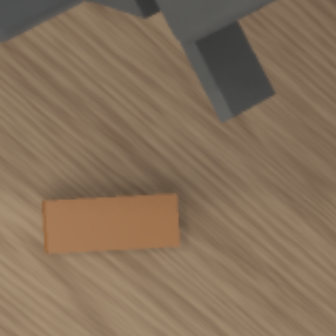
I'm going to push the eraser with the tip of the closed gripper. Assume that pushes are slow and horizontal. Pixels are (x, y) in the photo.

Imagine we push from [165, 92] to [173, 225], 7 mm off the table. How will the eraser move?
It slides, and turns clockwise by about 25° (seen from above).

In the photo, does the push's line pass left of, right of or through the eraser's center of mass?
Right of it

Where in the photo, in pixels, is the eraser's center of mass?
[110, 223]

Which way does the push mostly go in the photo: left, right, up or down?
down
